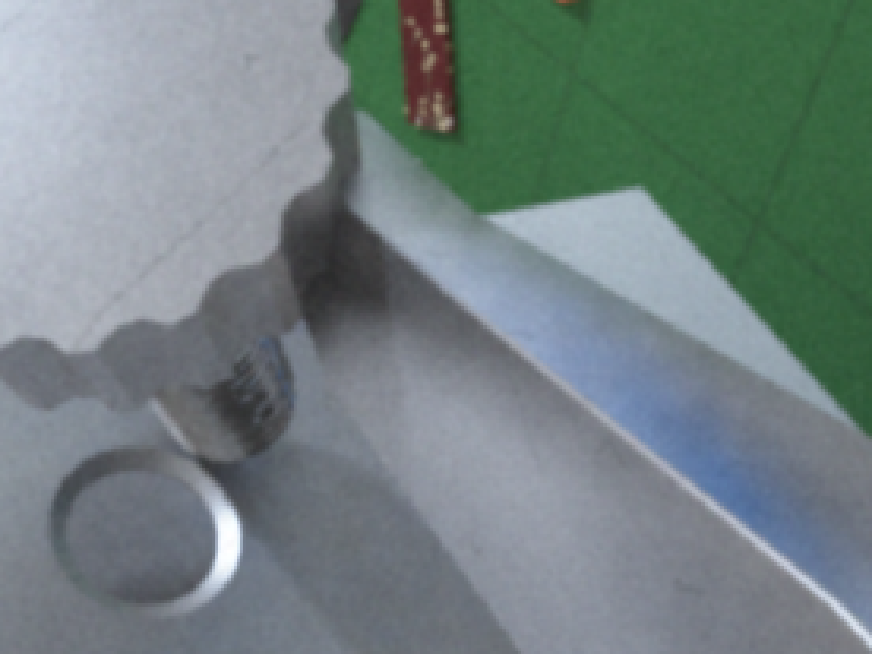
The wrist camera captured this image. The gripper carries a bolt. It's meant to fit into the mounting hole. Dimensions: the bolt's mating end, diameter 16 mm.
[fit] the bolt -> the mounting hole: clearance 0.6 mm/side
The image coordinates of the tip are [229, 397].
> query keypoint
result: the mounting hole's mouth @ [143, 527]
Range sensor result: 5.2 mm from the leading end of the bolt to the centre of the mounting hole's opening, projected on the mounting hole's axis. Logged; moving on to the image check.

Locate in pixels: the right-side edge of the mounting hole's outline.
[220, 548]
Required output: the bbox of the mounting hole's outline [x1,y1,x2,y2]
[66, 461, 221, 599]
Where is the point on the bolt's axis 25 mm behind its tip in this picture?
[188, 321]
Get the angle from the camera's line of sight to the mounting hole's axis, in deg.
32
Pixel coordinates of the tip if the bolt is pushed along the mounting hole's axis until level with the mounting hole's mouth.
[222, 423]
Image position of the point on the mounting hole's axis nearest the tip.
[148, 501]
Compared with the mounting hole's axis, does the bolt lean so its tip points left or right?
Right
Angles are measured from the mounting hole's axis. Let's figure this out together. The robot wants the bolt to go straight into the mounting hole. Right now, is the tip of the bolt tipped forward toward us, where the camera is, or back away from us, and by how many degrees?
Back away from us, 23 degrees.
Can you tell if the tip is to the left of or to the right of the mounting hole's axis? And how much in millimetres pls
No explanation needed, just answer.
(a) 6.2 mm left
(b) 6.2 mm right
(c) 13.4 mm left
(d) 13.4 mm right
b
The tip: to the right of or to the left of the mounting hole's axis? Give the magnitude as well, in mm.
6.2 mm right
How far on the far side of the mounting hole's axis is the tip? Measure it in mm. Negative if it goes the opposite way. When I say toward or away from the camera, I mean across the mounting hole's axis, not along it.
16.4
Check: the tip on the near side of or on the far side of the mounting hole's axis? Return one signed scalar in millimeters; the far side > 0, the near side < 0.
16.4
